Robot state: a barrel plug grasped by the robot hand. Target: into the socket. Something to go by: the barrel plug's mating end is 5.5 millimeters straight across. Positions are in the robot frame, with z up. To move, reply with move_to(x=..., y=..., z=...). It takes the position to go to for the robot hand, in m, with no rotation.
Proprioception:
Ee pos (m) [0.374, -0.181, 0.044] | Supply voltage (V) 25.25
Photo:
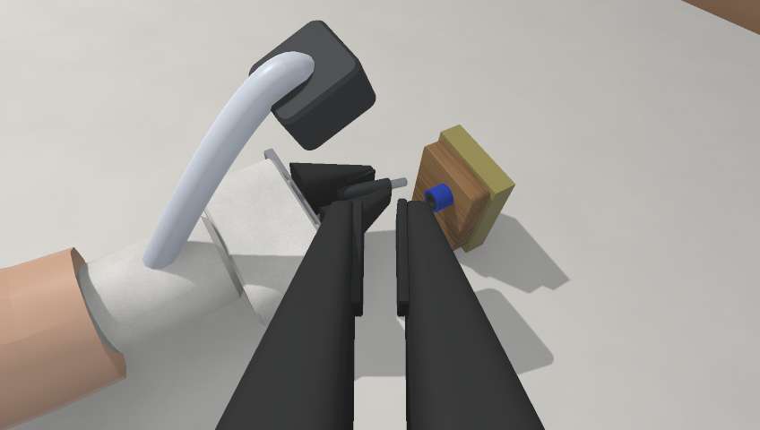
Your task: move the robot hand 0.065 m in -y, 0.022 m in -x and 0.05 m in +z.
move_to(x=0.352, y=-0.246, z=0.094)
